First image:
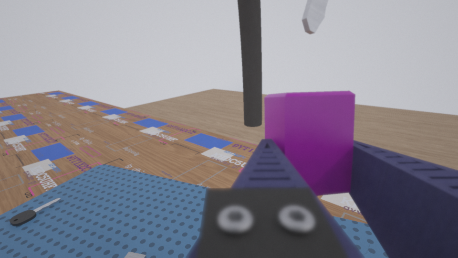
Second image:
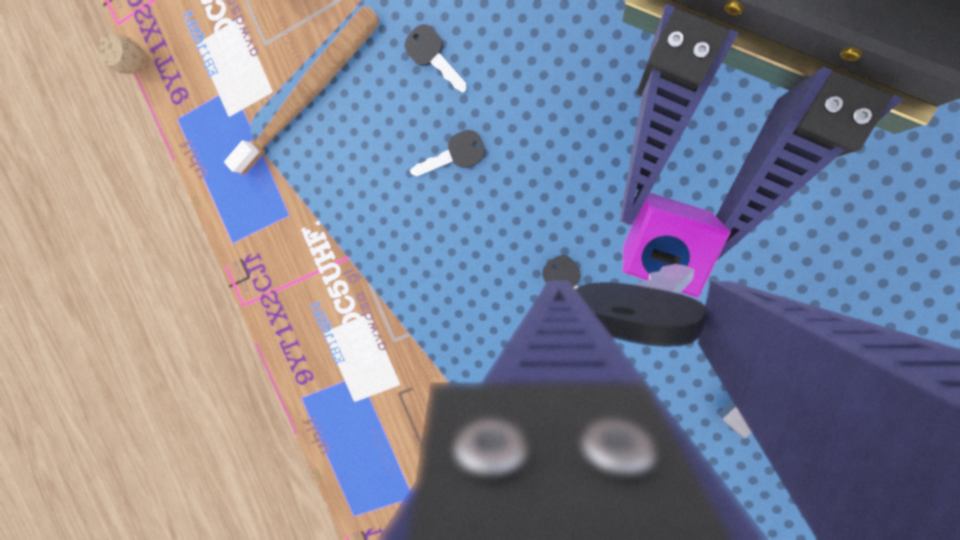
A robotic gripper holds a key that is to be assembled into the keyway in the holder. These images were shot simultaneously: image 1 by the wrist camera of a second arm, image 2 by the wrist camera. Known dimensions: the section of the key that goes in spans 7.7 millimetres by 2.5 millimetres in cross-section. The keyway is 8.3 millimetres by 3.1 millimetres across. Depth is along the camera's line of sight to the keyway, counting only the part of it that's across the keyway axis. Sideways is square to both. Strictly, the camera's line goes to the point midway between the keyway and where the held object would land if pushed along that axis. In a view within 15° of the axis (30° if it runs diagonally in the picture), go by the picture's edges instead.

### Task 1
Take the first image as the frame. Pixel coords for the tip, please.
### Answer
(310,32)
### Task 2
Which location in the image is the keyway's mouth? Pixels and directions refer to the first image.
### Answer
(307,92)
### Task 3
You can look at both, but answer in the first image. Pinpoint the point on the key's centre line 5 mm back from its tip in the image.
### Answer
(314,17)
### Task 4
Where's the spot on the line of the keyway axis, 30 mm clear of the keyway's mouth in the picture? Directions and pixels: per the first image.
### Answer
(308,4)
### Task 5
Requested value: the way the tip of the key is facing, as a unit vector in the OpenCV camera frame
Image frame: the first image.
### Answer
[-0.27, 0.96, 0.09]
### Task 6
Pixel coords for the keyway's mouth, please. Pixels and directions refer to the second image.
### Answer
(665,257)
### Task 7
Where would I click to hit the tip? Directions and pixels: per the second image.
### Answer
(679,269)
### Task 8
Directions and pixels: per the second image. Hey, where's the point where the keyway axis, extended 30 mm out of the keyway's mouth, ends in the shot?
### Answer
(674,291)
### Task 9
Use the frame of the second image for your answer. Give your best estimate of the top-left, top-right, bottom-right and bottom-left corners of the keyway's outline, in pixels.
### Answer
(653,248), (681,257), (677,267), (649,257)
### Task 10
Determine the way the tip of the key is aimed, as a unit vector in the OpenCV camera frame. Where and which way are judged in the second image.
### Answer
[0.54, -0.18, 0.82]
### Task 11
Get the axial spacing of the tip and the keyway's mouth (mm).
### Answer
20 mm
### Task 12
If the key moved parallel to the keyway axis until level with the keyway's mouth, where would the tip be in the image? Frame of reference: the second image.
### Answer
(672,249)
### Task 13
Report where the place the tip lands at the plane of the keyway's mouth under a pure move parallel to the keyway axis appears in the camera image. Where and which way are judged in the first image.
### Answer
(309,92)
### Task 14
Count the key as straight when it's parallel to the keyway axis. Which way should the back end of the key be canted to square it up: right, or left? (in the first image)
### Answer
It should be canted left.
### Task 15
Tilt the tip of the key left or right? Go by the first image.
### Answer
Right
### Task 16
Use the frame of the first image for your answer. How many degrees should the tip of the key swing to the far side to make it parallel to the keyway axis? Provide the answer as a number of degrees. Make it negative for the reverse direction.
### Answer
8.3
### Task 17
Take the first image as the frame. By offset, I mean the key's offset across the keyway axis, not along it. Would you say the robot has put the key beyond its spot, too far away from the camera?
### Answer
No
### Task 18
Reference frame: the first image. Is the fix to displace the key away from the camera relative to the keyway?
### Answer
Yes
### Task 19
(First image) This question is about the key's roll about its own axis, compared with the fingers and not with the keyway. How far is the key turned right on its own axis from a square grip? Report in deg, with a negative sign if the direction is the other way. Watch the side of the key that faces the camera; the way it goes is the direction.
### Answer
-2.9
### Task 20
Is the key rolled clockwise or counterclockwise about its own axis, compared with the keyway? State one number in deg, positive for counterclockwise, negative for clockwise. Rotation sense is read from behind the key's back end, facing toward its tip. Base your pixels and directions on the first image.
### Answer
14.6
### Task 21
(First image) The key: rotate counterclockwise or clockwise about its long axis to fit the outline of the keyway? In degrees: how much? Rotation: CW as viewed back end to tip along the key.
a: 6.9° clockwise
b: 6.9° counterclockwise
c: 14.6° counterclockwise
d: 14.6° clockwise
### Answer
d
